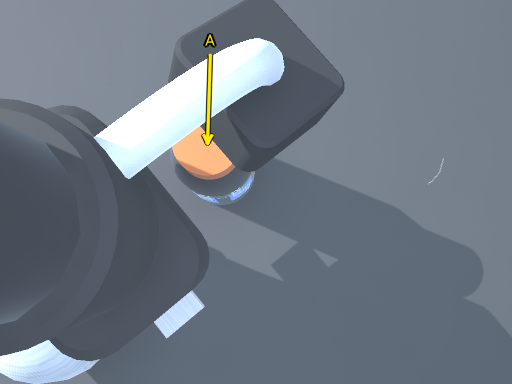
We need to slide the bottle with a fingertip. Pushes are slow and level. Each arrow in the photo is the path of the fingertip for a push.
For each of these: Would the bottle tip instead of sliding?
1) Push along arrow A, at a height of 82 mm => Yes
